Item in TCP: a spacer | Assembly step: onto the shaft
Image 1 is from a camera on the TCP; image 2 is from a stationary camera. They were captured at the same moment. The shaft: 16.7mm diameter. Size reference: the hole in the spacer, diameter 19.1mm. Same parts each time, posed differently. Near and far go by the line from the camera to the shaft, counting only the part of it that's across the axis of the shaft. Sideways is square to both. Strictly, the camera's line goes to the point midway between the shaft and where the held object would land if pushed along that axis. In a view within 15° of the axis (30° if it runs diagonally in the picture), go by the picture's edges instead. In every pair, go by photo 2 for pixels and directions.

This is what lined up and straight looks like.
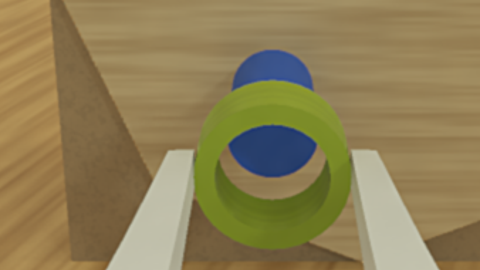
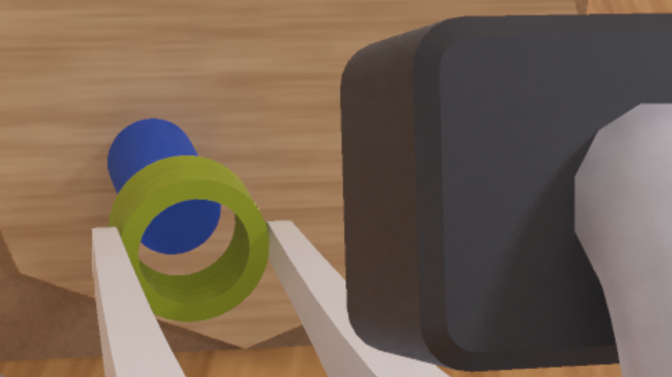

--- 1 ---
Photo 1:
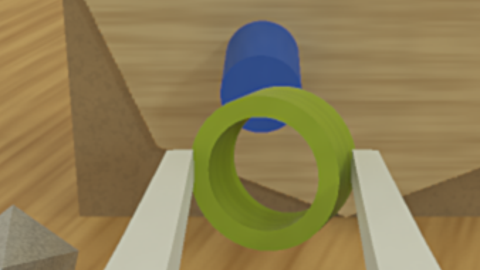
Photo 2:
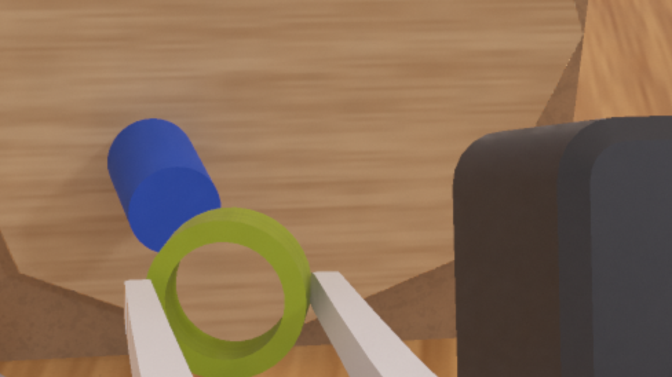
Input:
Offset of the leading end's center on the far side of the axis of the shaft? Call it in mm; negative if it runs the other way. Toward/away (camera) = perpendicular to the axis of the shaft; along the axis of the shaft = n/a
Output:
3.2

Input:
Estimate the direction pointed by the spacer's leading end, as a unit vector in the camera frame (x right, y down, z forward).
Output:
[0.12, -0.25, 0.96]

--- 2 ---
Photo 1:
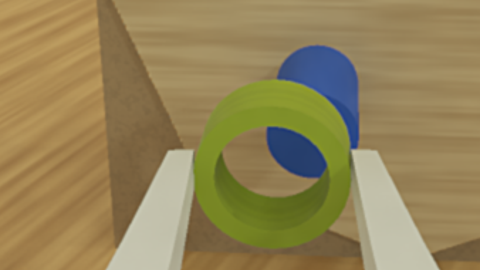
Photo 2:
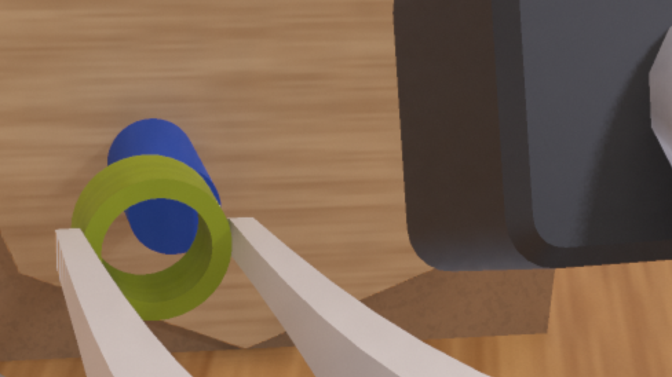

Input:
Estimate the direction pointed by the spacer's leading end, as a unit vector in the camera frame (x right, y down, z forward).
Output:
[-0.21, -0.43, 0.88]

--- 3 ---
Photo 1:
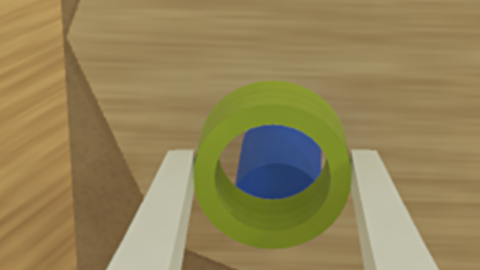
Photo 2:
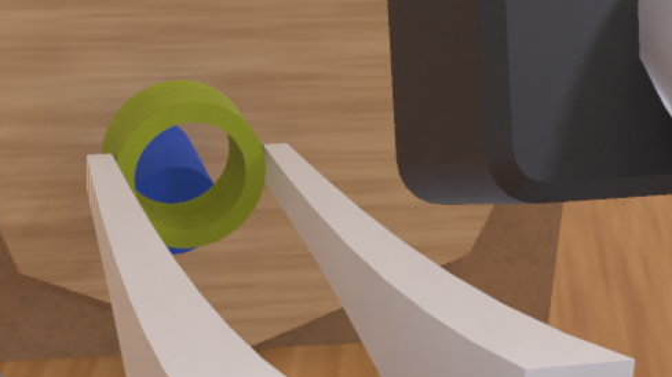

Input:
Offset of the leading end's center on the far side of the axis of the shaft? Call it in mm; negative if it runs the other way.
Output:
-11.7

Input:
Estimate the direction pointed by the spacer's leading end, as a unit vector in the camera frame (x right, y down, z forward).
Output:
[-0.23, -0.43, 0.87]

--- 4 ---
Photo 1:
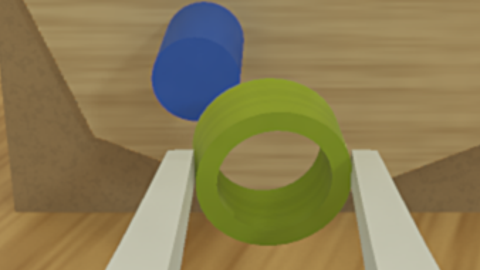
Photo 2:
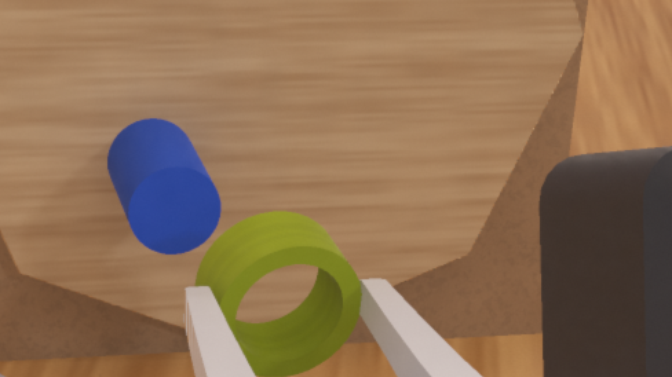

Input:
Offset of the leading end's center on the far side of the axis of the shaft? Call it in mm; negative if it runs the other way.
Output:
11.7

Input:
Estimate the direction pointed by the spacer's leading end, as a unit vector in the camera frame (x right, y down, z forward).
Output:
[-0.31, -0.54, 0.78]
